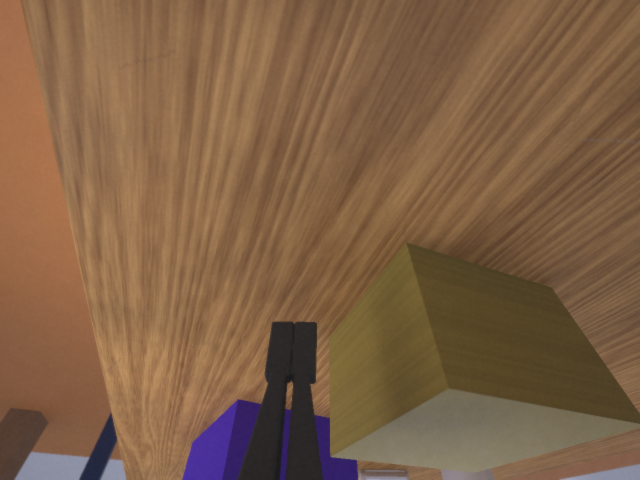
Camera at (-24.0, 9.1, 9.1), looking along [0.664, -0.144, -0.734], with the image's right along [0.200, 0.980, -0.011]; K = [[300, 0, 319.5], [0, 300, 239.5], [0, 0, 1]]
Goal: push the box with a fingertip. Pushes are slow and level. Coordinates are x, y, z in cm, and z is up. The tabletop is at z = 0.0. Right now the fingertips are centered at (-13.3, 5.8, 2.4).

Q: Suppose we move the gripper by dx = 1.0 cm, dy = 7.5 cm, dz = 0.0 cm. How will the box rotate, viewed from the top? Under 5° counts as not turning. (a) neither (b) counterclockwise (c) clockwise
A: c

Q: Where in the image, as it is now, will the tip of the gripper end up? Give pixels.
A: (479, 321)

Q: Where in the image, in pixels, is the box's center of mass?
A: (444, 369)

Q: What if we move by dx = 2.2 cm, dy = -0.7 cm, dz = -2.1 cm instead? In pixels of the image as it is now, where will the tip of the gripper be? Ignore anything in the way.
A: (295, 314)

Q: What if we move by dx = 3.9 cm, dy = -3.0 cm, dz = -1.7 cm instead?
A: (263, 341)
